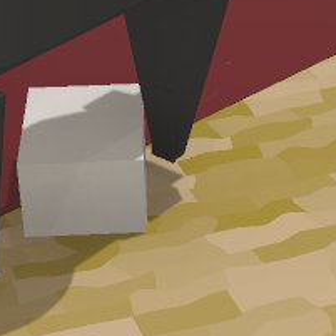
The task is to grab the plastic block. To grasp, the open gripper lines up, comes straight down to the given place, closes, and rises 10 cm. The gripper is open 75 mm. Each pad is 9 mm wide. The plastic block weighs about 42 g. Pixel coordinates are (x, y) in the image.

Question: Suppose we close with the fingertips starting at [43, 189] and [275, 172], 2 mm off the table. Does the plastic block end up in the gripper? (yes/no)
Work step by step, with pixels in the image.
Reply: Way in: a finger hits the plastic block at [36, 134].
Answer: no
